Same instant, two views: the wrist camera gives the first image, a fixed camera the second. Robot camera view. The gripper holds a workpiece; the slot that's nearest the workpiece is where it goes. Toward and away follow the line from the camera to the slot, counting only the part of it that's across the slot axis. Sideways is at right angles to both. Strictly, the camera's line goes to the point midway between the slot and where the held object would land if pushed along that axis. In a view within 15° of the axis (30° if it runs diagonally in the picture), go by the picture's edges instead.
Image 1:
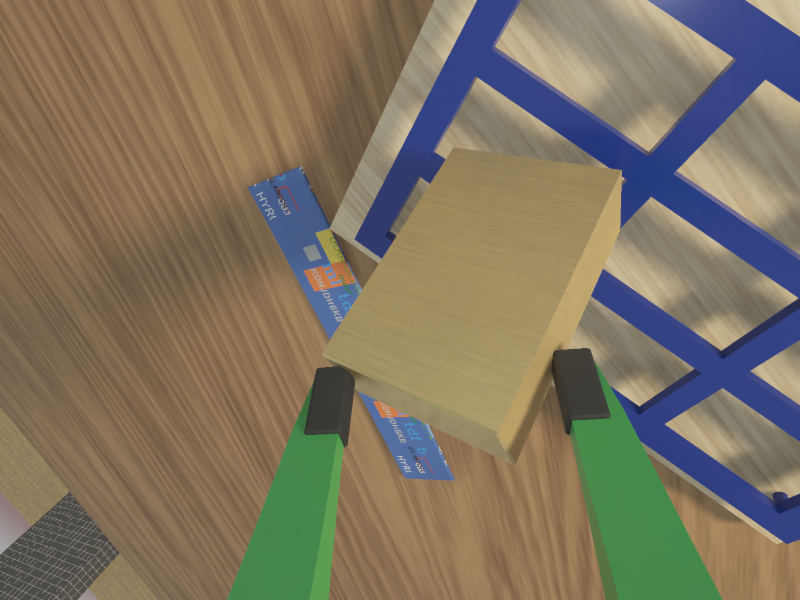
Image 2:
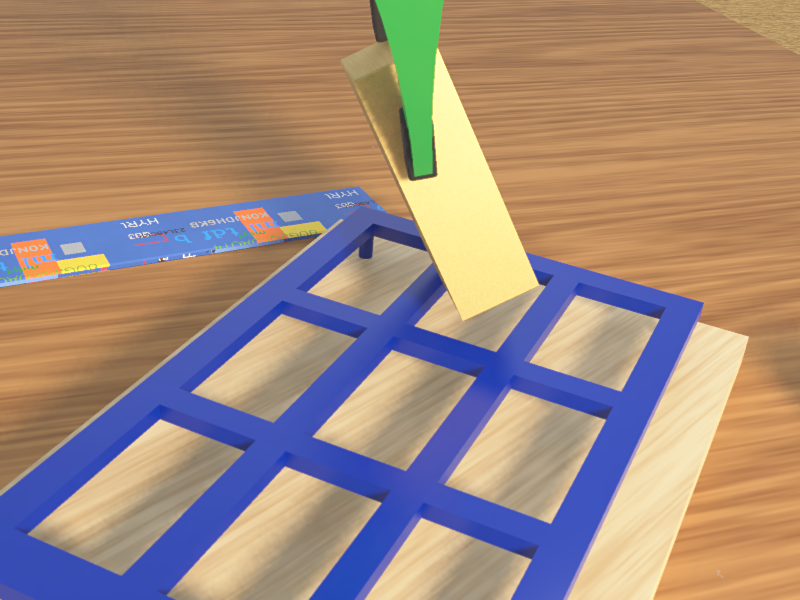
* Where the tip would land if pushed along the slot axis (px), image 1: (542, 175)

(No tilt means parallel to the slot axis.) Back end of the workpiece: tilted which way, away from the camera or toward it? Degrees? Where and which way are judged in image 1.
Away from the camera, 30°

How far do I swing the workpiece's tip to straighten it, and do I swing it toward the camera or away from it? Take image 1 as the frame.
30°, away from the camera
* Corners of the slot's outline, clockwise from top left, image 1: (475, 76), (627, 180), (564, 249), (430, 156)

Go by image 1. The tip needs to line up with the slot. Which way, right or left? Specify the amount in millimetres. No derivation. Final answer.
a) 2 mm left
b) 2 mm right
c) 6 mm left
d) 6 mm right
c

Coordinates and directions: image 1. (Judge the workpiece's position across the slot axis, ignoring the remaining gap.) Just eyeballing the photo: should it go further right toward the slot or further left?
It should go further left.
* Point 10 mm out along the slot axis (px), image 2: (487, 269)

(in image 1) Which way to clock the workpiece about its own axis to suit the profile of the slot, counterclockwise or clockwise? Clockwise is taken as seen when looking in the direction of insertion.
Clockwise
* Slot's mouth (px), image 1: (522, 167)
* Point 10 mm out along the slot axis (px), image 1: (515, 178)
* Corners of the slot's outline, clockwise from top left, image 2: (472, 251), (554, 275), (496, 351), (405, 323)
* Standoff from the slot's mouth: 10 mm
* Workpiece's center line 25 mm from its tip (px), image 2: (451, 205)
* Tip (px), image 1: (535, 186)

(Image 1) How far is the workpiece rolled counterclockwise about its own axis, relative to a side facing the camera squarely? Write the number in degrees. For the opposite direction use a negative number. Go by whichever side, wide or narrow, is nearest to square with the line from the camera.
26
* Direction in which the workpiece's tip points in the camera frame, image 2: [0.41, 0.85, 0.34]
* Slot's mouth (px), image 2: (483, 298)
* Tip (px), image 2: (484, 279)
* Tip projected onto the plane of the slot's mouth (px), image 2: (480, 308)
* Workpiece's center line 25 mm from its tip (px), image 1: (499, 253)

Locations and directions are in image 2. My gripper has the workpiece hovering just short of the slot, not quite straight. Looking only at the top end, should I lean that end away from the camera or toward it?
Toward the camera.

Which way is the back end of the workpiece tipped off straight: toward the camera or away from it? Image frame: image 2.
The back end is tipped away from the camera.
